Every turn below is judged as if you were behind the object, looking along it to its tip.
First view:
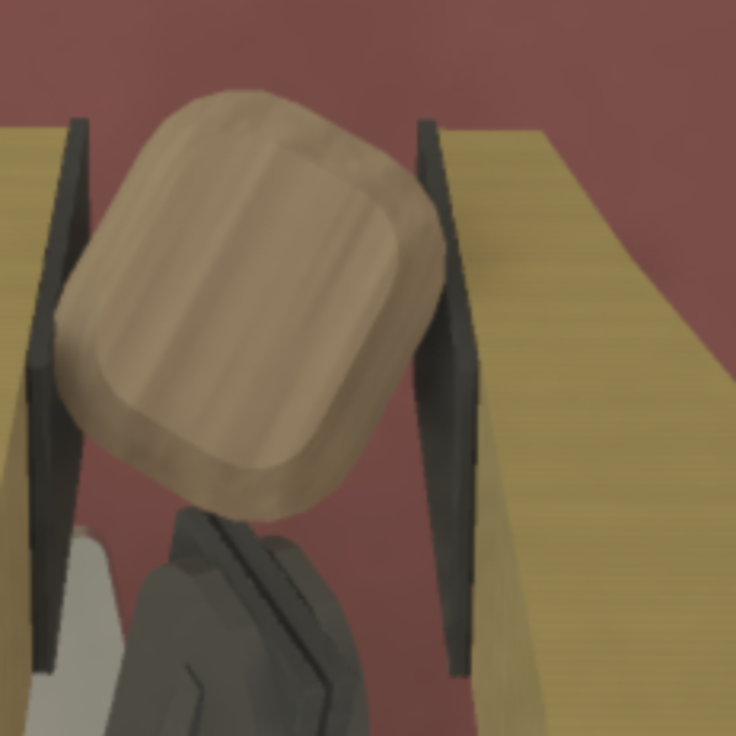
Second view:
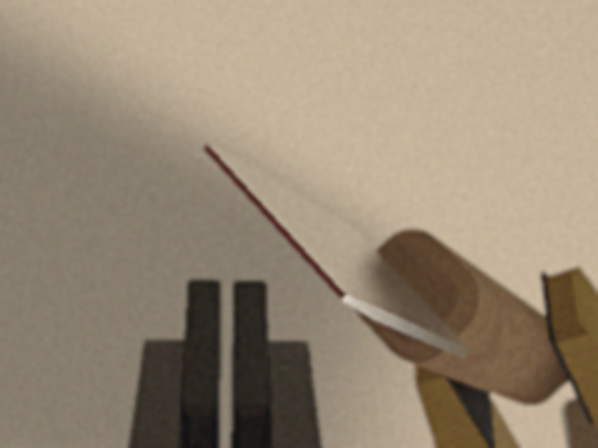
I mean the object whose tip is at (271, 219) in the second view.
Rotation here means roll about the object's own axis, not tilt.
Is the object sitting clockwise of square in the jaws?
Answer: yes
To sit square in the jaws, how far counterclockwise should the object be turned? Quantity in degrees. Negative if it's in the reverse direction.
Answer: 29
